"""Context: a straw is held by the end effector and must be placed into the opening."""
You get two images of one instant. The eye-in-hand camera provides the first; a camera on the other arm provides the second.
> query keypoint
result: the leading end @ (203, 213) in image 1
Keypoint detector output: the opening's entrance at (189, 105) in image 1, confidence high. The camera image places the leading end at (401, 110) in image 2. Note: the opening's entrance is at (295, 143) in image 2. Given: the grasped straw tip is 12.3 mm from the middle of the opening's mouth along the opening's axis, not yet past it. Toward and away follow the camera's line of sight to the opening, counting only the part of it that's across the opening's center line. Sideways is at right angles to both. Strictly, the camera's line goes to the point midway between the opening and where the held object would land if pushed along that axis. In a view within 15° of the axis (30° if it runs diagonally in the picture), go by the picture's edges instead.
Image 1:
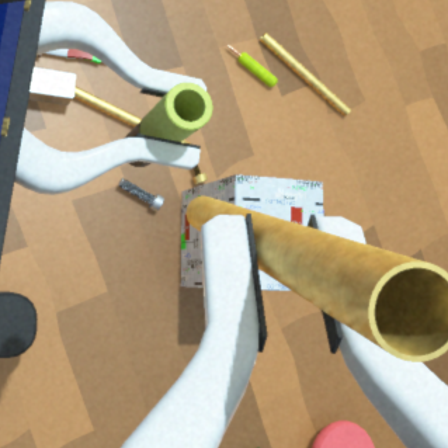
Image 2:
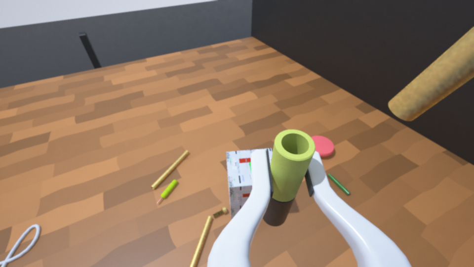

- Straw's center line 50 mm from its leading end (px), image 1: (255, 237)
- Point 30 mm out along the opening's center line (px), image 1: (228, 71)
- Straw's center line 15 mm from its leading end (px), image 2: (448, 72)
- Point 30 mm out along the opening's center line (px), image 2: (318, 64)
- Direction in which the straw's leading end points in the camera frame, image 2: [-0.19, 0.55, 0.81]
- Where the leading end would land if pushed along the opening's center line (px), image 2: (382, 136)
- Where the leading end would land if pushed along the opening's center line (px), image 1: (188, 217)

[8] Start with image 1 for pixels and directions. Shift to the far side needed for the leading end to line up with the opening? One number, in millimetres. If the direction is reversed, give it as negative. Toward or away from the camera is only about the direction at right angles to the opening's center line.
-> 17

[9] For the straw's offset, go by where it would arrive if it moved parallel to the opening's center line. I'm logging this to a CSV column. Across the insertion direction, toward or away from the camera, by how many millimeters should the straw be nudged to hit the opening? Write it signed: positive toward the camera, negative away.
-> -17

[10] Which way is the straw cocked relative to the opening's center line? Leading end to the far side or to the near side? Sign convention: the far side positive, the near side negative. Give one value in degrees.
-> 13.1

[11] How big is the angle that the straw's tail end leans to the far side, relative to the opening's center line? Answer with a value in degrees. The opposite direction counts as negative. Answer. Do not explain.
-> -13.1

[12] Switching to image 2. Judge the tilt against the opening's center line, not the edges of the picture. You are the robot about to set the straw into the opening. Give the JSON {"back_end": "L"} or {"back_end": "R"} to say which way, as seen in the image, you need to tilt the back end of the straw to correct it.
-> {"back_end": "L"}

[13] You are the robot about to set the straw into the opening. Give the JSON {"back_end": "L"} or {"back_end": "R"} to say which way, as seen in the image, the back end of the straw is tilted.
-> {"back_end": "R"}
